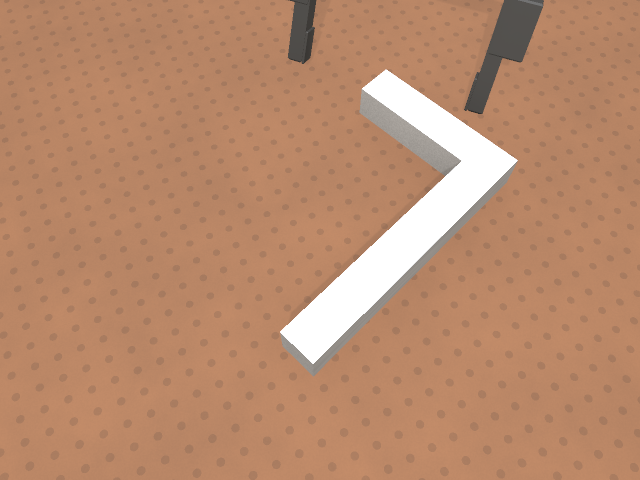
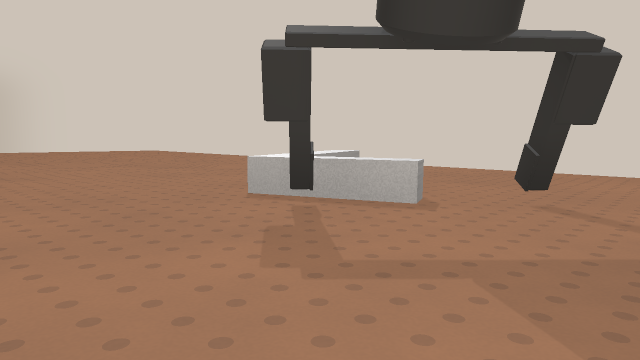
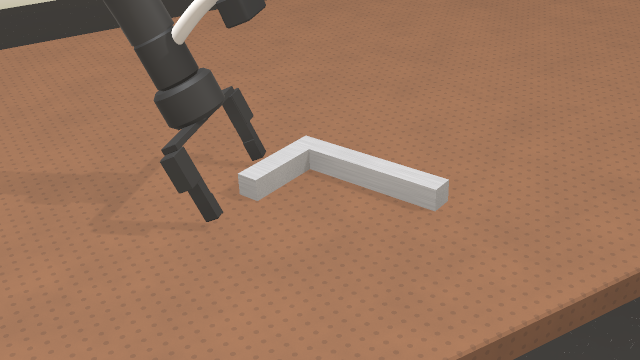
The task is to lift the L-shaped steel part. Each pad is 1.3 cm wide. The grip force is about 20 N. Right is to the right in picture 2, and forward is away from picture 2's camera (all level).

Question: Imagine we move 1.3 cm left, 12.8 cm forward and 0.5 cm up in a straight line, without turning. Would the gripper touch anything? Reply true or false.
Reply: true
